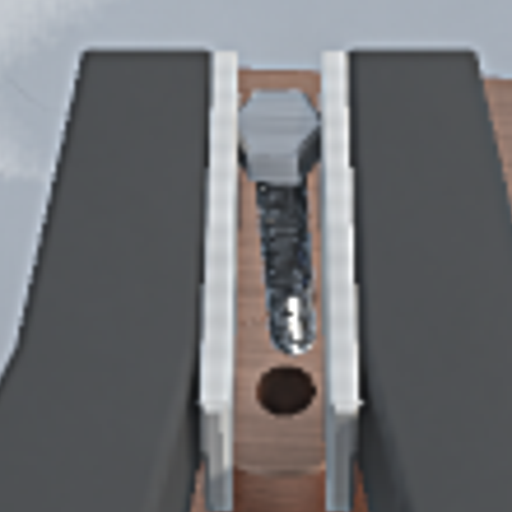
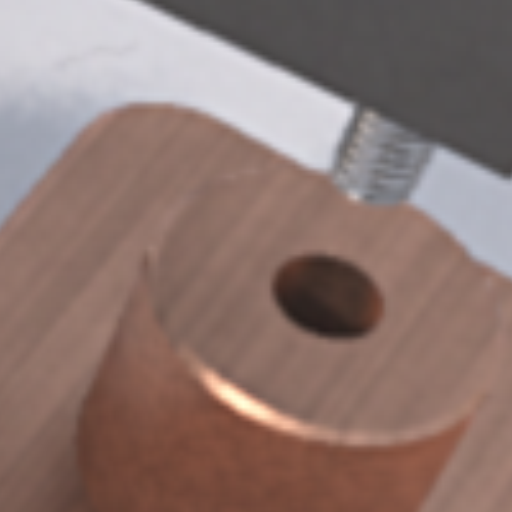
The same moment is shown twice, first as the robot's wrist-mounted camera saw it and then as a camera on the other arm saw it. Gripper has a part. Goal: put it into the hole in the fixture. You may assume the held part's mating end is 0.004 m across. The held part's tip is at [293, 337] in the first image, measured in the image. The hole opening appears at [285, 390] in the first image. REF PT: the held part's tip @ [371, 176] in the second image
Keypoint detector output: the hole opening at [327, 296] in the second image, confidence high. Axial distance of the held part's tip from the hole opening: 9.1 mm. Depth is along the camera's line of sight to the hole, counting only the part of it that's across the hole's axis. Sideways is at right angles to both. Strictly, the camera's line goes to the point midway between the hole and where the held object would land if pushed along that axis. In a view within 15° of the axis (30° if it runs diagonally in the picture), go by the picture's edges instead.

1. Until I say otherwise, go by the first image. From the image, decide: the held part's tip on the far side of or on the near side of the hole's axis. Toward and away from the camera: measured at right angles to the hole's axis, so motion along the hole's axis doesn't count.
near side
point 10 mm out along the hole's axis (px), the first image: [280, 325]
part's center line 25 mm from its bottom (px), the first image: [278, 142]
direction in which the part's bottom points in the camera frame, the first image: [0.05, 0.63, 0.78]
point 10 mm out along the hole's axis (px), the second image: [399, 154]
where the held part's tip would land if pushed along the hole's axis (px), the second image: [308, 305]
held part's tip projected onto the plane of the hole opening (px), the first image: [297, 396]

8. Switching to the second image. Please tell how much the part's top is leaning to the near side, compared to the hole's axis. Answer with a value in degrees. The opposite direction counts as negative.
0
